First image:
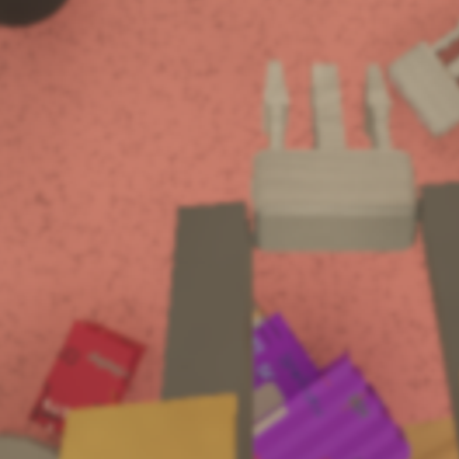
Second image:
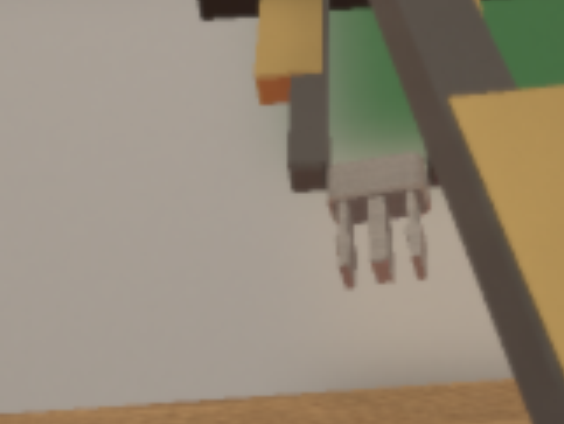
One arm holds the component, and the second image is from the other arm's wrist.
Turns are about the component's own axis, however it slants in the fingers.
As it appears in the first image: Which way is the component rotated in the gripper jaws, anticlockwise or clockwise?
Clockwise
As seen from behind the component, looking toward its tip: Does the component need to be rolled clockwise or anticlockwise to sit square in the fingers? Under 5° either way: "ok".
Anticlockwise
